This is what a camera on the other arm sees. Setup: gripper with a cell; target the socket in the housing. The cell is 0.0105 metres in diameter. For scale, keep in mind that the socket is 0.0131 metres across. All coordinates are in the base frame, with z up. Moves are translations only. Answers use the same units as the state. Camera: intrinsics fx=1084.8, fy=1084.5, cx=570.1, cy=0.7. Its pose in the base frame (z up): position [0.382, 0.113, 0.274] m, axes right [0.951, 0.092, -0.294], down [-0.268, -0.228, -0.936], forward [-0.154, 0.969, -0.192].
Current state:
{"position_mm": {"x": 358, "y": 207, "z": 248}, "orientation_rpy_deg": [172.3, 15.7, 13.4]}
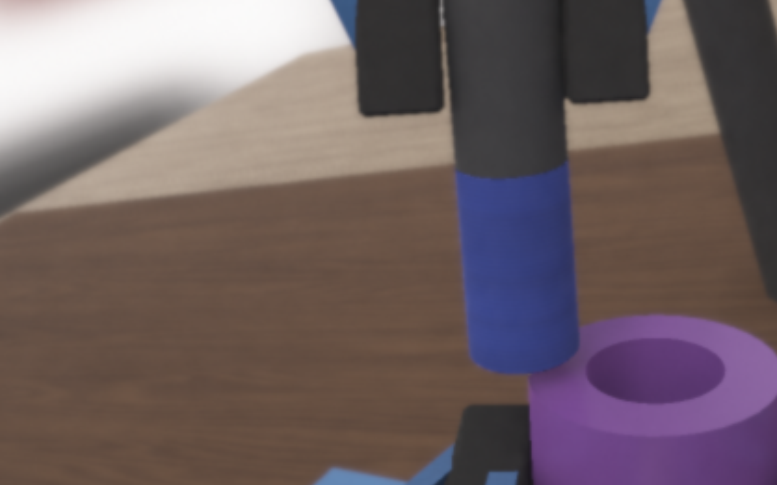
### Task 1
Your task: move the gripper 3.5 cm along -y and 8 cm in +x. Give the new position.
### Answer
{"x": 438, "y": 172, "z": 248}
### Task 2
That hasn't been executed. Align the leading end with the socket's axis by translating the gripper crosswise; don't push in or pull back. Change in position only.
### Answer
{"x": 12, "y": 0, "z": -3}
